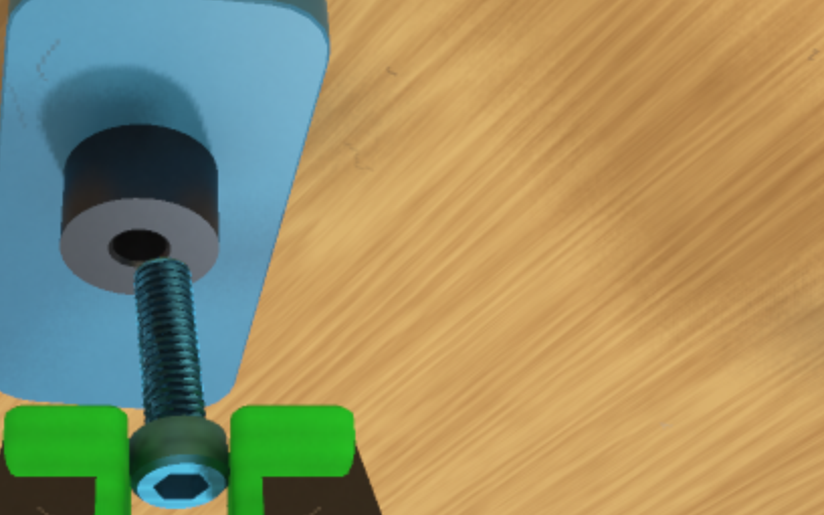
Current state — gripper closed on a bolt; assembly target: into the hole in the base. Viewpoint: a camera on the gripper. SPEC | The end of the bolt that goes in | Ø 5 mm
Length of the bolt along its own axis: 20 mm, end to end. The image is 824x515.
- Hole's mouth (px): [139, 248]
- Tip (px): [162, 273]
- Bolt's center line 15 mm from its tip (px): [176, 426]
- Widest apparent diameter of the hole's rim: 54 px
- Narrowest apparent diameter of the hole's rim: 33 px
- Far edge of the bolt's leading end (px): [161, 290]
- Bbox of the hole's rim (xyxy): [112, 232, 166, 264]
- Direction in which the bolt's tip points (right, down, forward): [-0.08, -0.73, 0.68]
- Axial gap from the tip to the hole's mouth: 13.0 mm
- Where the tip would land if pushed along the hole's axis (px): [163, 157]
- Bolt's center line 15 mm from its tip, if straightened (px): [160, 428]
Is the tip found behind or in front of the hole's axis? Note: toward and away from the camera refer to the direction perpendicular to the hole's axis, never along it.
In front
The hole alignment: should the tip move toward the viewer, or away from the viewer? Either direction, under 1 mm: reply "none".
Away
